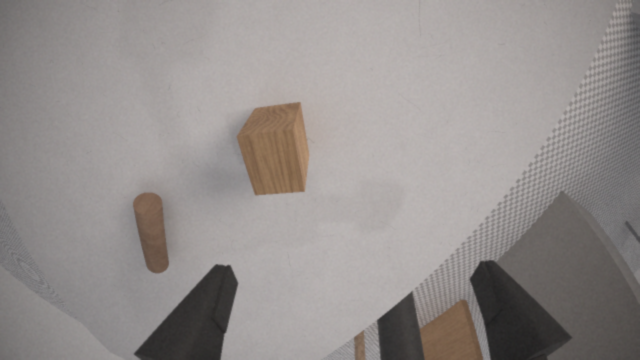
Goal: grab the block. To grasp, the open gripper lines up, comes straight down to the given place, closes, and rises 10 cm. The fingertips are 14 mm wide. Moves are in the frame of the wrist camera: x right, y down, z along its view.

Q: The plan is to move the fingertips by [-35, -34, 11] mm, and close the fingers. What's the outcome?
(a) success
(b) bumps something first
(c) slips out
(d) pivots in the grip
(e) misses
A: e

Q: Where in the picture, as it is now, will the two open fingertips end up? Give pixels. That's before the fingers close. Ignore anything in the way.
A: [171, 192] and [396, 194]
